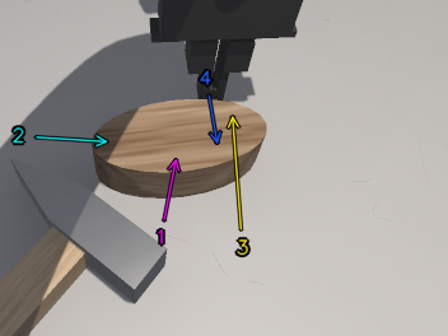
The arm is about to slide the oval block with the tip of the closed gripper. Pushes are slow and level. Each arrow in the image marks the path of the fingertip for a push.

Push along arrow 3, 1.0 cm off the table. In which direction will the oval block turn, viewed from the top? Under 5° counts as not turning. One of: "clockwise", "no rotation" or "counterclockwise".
counterclockwise
